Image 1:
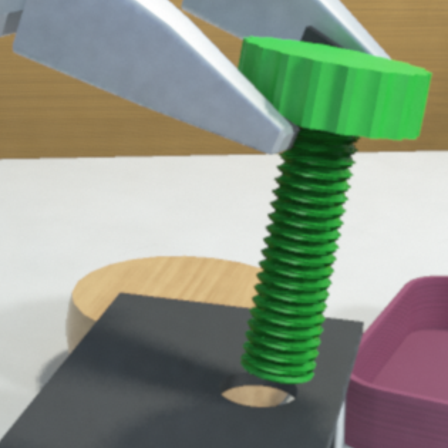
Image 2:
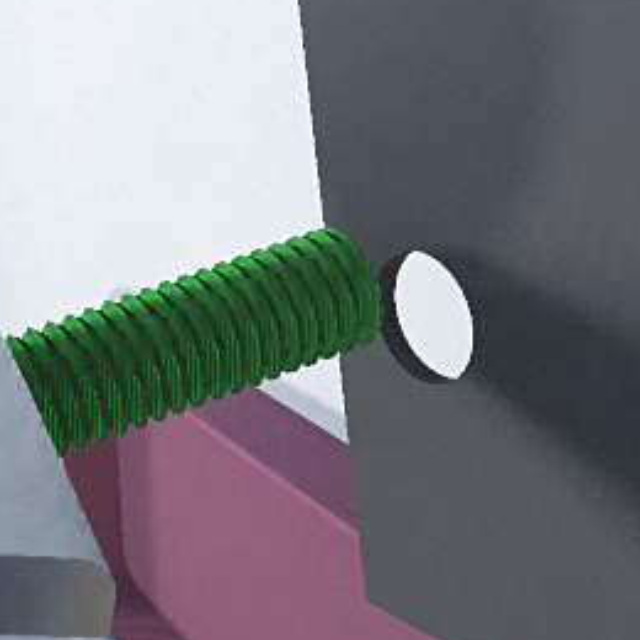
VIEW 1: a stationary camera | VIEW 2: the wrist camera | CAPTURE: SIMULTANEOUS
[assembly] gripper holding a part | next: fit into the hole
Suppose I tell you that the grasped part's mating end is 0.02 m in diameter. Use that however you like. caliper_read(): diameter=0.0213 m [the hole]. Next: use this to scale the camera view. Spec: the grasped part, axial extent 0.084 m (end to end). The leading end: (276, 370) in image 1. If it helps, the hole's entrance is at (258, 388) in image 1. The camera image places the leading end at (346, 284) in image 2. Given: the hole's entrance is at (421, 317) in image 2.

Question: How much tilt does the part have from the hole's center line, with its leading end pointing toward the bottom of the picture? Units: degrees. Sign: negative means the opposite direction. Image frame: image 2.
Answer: -4

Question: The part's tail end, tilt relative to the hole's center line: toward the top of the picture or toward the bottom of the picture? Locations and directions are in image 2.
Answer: down

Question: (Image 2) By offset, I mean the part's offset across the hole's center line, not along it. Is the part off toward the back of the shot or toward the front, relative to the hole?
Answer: Toward the back

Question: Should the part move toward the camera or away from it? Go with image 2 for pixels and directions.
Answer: toward

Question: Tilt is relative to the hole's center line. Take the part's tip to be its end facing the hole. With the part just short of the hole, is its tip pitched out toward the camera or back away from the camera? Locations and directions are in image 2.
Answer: Out toward the camera

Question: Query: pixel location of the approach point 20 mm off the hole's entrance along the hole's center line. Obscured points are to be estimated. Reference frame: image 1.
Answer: (262, 318)

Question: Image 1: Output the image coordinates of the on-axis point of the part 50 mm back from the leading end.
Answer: (312, 184)

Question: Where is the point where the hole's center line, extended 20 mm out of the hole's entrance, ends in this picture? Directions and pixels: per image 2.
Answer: (314, 347)

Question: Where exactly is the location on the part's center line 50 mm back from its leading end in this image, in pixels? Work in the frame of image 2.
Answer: (53, 389)

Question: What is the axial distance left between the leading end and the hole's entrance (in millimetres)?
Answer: 8.9 mm

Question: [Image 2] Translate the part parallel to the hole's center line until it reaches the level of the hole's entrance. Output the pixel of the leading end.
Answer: (392, 272)

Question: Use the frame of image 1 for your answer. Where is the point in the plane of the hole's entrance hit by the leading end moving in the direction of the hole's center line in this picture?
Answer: (274, 402)

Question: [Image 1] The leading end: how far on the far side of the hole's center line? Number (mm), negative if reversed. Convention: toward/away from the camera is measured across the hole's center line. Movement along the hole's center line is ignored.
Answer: -7.4
